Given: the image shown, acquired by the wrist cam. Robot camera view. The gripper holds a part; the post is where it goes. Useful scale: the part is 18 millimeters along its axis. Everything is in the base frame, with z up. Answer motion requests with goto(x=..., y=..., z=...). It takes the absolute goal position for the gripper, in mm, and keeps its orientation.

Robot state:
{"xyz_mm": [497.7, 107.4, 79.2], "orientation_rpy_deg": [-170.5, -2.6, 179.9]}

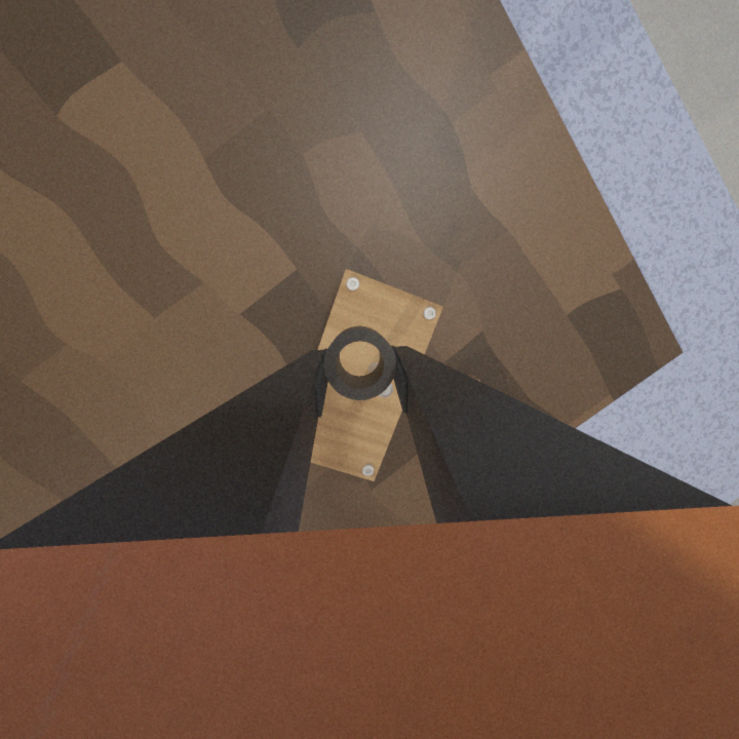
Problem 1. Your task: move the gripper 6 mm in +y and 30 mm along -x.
goto(x=467.7, y=113.4, z=79.2)
